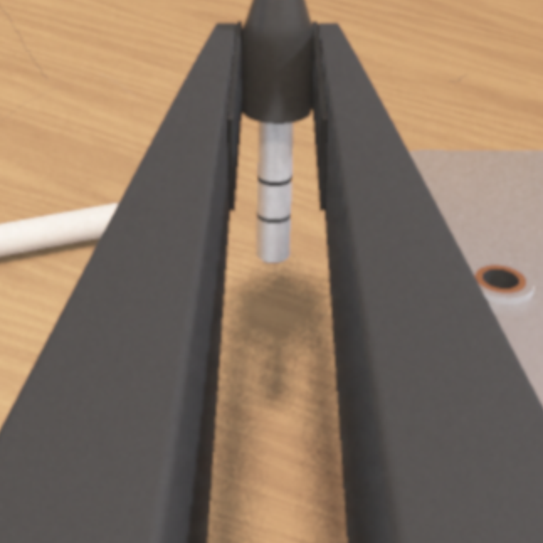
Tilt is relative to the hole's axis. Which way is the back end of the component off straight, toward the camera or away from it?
Away from the camera, by 2°.
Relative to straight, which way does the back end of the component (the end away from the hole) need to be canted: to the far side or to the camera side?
Camera side
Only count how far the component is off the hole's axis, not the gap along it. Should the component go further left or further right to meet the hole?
right
